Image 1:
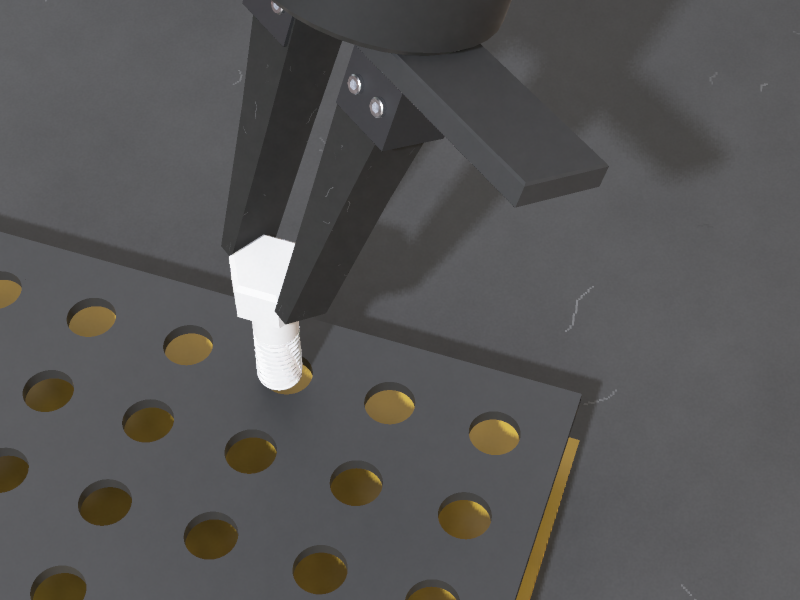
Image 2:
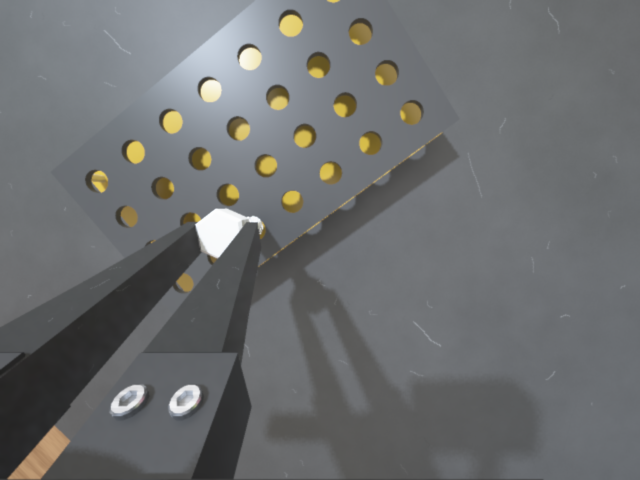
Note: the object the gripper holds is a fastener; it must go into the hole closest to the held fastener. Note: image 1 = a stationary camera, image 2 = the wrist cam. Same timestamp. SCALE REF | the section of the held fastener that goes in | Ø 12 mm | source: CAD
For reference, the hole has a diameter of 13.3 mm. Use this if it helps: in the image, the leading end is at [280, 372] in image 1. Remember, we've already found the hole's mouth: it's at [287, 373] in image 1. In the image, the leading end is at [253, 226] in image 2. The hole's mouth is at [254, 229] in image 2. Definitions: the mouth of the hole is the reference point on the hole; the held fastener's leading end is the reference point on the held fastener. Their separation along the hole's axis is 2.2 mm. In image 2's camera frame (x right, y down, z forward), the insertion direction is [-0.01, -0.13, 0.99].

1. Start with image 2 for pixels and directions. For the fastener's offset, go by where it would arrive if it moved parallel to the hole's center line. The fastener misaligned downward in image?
No
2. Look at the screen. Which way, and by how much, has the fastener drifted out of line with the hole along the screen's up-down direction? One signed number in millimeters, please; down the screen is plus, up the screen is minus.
-2 mm
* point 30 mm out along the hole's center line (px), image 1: [281, 303]
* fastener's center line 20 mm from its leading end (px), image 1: [275, 327]
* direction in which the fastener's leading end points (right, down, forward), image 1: [-0.01, 0.61, 0.79]
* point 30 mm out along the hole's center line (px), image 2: [236, 236]
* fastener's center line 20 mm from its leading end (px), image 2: [241, 229]
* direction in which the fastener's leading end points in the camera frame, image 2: [0.00, -0.13, 0.99]
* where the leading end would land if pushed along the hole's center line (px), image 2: [254, 226]
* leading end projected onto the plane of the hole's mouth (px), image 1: [280, 377]
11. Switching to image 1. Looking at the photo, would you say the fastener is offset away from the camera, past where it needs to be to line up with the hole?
No
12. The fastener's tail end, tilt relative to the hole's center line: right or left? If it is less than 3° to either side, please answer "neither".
neither
